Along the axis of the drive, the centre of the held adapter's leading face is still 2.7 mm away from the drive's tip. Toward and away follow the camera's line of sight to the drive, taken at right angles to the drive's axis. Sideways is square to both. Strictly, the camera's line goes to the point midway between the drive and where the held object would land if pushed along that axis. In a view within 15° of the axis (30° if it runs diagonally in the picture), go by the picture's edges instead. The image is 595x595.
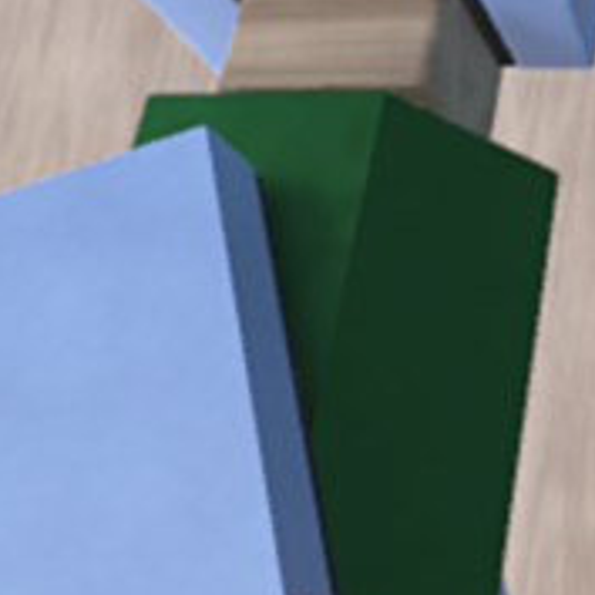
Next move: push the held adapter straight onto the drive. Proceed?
Yes. It's lined up and straight, so push it straight on.
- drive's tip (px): (357, 133)
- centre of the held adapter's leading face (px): (348, 173)
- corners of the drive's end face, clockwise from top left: (209, 88), (423, 84), (489, 173), (300, 176)
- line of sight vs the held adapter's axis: 68°
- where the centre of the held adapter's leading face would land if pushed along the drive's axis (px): (357, 133)
